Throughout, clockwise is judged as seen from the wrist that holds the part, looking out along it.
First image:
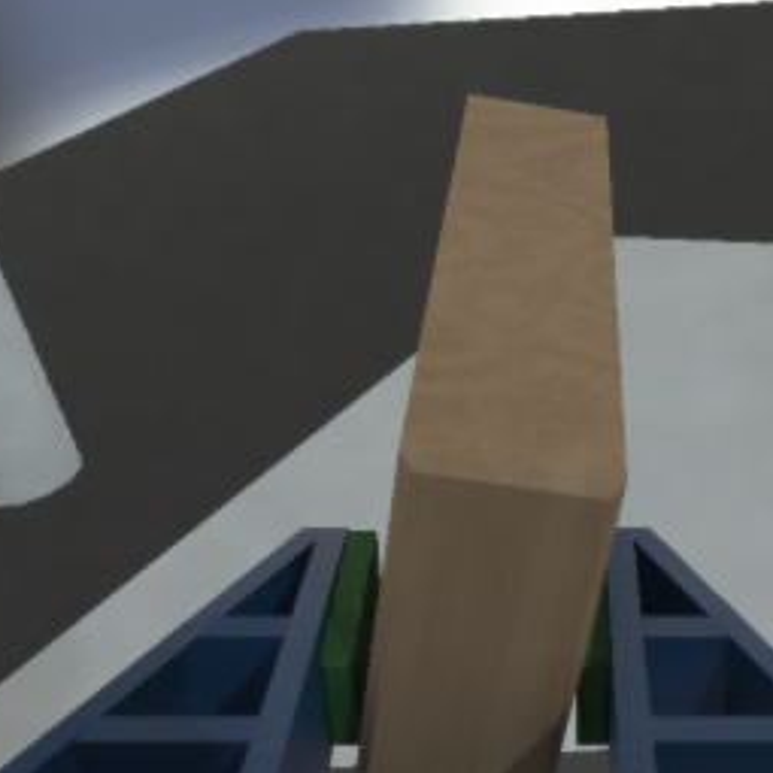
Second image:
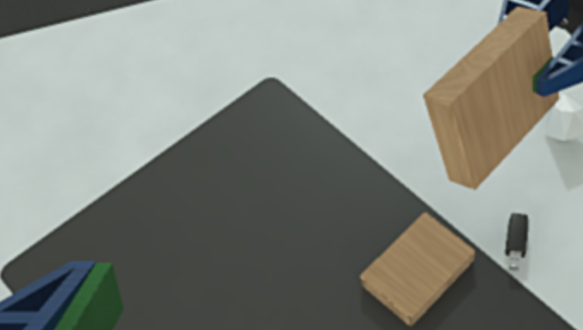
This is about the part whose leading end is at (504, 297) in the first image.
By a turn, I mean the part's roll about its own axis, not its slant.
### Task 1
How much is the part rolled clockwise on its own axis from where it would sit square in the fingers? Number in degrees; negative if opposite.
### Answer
+10
